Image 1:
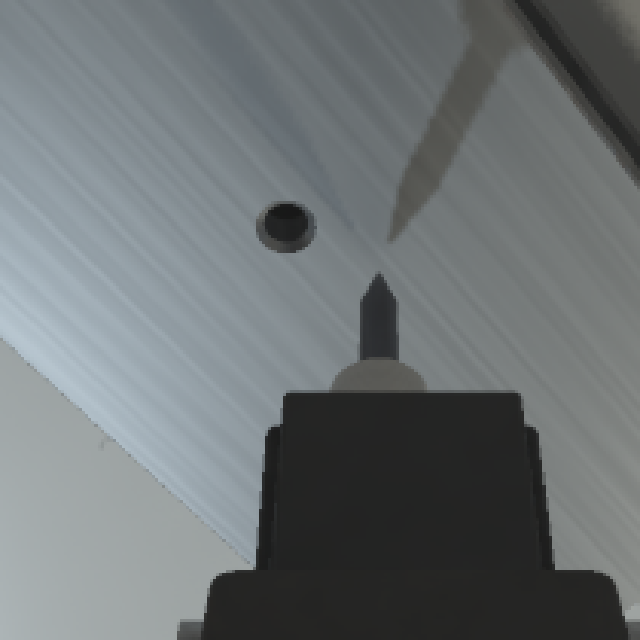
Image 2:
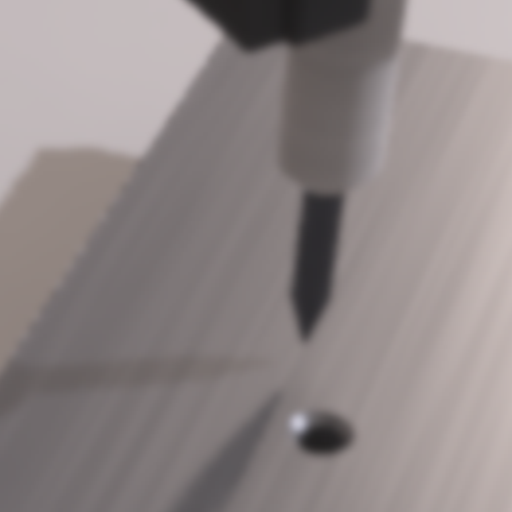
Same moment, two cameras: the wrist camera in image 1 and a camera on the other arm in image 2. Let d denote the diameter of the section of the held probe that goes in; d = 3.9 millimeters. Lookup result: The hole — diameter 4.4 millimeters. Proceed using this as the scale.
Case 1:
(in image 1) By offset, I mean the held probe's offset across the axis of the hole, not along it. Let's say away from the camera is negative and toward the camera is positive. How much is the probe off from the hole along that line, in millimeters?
-4.6 mm

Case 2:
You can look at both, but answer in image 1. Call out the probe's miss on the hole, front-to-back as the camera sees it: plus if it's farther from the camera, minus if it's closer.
+4.6 mm
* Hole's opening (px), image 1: [286, 227]
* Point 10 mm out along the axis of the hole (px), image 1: [286, 279]
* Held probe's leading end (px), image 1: [378, 275]

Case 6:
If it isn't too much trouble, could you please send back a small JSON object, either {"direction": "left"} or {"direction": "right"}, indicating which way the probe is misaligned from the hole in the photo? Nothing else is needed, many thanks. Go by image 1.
{"direction": "right"}
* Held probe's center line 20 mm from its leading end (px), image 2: [326, 173]
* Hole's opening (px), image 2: [321, 433]
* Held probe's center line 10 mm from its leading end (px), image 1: [378, 329]
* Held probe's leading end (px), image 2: [304, 341]

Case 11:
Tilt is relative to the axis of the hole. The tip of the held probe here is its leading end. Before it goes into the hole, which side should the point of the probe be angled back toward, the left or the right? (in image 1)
It should be angled back toward the left.

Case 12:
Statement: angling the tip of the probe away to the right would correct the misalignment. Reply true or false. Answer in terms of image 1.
false
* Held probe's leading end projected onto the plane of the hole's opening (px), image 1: [377, 263]
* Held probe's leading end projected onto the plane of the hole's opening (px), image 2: [302, 360]
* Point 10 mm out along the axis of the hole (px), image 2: [330, 350]

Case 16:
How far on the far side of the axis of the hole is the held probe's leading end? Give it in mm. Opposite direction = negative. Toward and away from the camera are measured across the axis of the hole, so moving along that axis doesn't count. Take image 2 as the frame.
10.1

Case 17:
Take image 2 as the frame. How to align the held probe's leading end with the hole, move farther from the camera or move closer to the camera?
Closer
